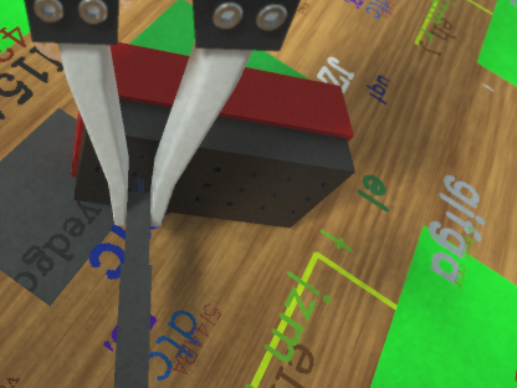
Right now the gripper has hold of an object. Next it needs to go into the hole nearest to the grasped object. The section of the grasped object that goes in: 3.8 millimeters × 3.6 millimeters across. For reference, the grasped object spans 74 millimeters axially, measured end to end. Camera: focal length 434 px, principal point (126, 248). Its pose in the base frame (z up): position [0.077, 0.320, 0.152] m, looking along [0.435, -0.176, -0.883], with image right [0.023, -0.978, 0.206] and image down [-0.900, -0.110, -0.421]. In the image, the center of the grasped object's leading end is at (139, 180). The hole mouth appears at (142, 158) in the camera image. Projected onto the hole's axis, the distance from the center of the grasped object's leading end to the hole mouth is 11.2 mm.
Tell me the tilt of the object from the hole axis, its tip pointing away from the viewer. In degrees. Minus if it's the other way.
-6.6

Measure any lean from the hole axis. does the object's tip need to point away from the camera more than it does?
yes

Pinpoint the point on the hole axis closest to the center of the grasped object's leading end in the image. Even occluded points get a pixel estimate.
(142, 182)

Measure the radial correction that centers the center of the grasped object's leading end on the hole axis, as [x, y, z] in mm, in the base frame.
[0.0, -1.3, -1.5]

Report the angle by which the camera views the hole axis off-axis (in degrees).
52.5

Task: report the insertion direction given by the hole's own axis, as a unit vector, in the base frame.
[1.00, 0.00, 0.00]

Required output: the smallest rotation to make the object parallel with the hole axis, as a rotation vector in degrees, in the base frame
[0, 7, 0]

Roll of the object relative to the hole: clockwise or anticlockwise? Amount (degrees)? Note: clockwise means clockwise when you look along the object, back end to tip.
Unclear from this view: probably between 0.0° and 47.0° anticlockwise. I'd look again from closer, or from another side.

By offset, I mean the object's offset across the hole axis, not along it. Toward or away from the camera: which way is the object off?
Toward the camera

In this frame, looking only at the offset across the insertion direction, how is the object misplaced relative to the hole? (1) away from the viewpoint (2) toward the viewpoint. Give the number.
2

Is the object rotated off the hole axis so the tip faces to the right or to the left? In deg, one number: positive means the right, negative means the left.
+1.6

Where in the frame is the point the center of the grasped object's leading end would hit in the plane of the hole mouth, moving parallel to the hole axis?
(140, 155)

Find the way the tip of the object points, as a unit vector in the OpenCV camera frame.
[0.05, -0.94, 0.33]
